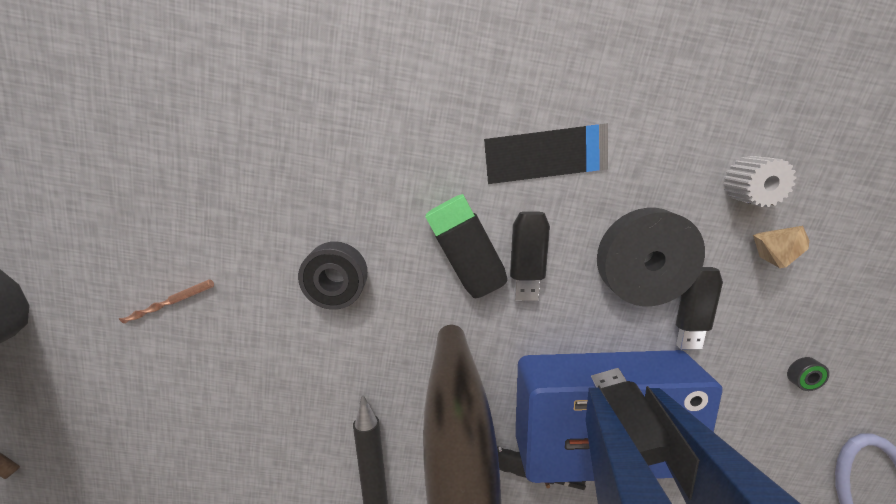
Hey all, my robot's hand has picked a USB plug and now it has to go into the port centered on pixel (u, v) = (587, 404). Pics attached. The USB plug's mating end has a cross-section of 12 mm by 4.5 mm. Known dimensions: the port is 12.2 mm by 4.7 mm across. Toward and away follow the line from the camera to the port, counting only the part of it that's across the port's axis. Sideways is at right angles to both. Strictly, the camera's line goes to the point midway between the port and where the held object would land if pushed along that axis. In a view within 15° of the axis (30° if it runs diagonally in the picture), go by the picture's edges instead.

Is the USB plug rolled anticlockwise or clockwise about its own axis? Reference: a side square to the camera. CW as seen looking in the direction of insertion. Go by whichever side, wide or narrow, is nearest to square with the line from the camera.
Clockwise
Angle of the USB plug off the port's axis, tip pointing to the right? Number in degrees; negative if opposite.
3.3
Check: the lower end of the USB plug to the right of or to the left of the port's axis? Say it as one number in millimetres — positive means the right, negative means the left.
13.6
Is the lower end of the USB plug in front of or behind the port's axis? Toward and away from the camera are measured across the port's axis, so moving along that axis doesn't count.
In front
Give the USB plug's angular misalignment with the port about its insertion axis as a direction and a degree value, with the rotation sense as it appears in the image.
anticlockwise 19.7 deg
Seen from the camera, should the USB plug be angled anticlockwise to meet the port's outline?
No
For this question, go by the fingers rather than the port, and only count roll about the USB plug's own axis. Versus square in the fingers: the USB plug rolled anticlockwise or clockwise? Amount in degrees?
Anticlockwise, 19.7°
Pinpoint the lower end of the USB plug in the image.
(605, 375)
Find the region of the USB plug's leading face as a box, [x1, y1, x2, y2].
[590, 367, 621, 383]
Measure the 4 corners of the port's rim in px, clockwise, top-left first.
(575, 401), (600, 400), (599, 408), (574, 409)
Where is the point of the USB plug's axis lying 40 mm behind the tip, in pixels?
(644, 446)
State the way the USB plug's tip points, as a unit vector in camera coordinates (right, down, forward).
[0.05, -0.31, 0.95]
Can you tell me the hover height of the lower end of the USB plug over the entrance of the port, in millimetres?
17.2 mm
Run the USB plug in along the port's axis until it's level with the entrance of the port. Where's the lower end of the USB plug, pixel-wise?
(591, 353)
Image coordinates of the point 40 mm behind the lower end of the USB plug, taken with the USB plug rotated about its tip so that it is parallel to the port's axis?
(653, 446)
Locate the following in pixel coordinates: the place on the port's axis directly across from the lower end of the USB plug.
(601, 430)
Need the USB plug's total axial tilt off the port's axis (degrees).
3.9°
